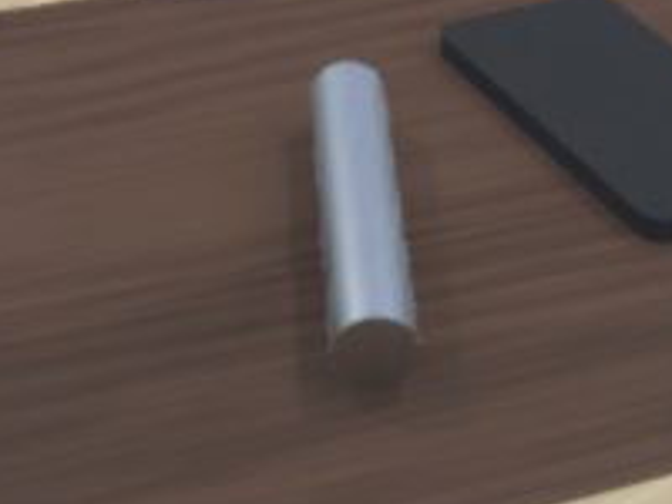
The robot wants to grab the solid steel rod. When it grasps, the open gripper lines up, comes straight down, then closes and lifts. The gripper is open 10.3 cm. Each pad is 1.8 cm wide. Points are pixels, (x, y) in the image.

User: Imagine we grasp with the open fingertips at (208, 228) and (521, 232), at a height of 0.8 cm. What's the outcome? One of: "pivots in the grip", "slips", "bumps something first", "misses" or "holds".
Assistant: holds
